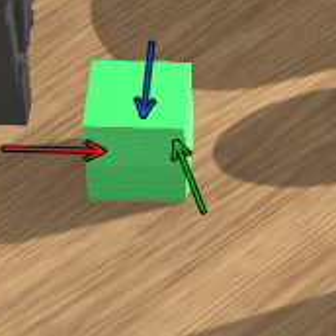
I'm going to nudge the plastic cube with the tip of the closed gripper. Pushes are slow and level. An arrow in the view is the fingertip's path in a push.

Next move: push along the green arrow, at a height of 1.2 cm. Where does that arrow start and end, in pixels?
From (203, 211) to (175, 141)

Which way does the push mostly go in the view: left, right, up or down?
up

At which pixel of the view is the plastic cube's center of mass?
(139, 131)

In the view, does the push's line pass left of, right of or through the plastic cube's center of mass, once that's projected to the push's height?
Right of it

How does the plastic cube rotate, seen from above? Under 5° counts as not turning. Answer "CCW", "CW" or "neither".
CCW
